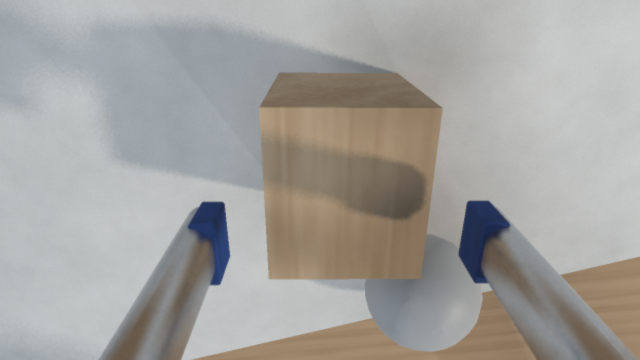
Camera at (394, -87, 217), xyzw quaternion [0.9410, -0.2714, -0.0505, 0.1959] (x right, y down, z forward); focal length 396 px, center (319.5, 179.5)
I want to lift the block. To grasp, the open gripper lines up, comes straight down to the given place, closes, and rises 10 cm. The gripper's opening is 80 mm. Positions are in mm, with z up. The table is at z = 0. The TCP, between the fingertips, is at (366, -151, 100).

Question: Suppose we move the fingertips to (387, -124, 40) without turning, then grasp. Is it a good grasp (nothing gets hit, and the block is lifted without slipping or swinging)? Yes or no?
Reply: Yes
